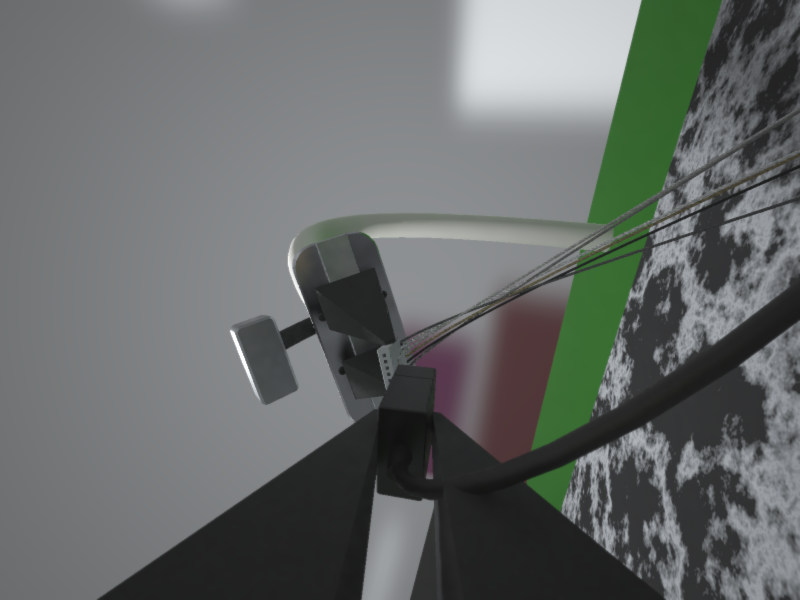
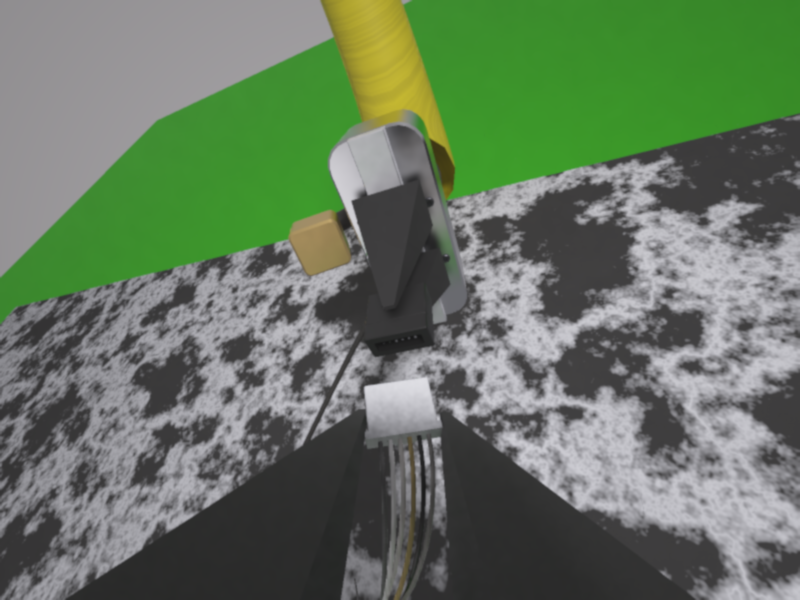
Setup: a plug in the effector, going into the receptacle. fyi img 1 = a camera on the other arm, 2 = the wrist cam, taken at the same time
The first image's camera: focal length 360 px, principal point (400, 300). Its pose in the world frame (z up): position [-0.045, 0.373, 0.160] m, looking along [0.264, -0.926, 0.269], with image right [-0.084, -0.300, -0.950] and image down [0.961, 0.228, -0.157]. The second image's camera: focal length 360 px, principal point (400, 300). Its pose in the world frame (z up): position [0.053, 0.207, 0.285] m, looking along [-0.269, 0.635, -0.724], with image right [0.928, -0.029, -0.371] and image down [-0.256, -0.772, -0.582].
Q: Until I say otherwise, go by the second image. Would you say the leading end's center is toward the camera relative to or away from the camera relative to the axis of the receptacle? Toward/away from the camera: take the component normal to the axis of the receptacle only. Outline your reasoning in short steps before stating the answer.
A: The second image: leading end at (396, 385), receptacle at (399, 343)
The first image: leading end at (387, 371), receptacle at (415, 403)
Let g be the gap along the axis, d the offset away from the second image's camera, and s the offset to the right in the second image
s ≈ -0.7 mm
In the second image it looks 12.1 mm out along the axis: 0.78 g + 0.63 d = 12.1
In the first image it looks -13.3 mm across the axis (right is positive): 0.85 d + 0.52 s = -13.3
Solving: g = 27.8 mm, d = -15.2 mm
Final answer: Toward

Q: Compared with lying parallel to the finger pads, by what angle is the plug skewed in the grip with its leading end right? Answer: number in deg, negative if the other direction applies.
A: -10

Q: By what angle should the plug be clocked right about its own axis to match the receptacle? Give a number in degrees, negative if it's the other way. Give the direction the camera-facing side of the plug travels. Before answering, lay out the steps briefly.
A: Across its leading end, its midline runs from (364, 390) to (427, 381)
Matched to the receptacle, that would run from (367, 395) to (425, 376)
So it's rolled about 17° right
Final answer: -17

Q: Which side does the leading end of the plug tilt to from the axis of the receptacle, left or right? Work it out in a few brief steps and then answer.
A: Leading end at (396, 385)
10 mm back along its center line: (401, 418)
If it were straight, that would be at (395, 418)
The difference has a component of 6.0 px right
At about 3.75 px/mm, that's 6.0 / 3.75 = 1.6 mm
Its back end leans asin(1.6 / 10) = 9° that way, so its leading end points left
Final answer: Left

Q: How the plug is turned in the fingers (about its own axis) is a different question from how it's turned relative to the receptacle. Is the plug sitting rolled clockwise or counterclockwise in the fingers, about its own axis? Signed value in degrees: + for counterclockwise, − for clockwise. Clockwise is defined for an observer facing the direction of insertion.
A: 3

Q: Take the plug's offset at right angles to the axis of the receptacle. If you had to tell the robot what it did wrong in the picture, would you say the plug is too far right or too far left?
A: I'd say it's too far left.

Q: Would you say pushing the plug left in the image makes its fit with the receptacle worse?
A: Yes
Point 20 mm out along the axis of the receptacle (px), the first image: (423, 373)
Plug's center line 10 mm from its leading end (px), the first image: (394, 364)
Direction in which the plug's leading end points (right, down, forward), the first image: [-0.23, 0.09, -0.97]
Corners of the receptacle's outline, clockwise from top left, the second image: (373, 343), (421, 334), (425, 342), (378, 352)
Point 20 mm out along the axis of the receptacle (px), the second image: (398, 390)
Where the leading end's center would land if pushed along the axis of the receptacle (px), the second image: (398, 315)
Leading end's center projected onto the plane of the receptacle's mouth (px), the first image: (368, 410)
